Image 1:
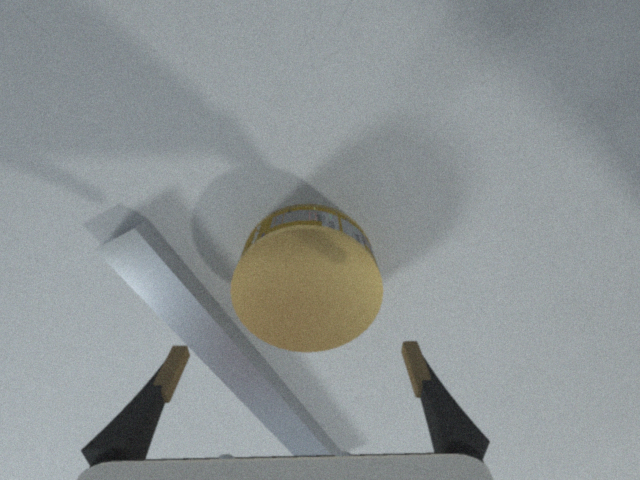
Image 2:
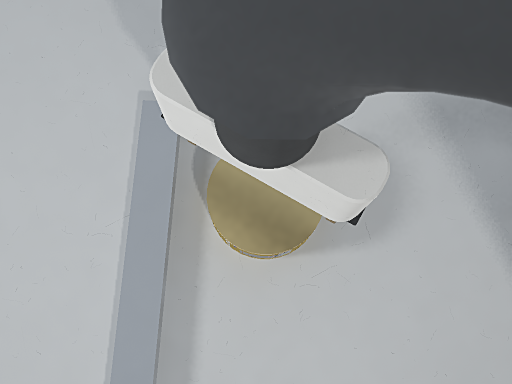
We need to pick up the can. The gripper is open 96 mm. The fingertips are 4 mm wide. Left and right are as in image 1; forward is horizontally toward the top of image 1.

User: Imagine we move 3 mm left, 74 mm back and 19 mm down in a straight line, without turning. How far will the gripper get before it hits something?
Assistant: All the way
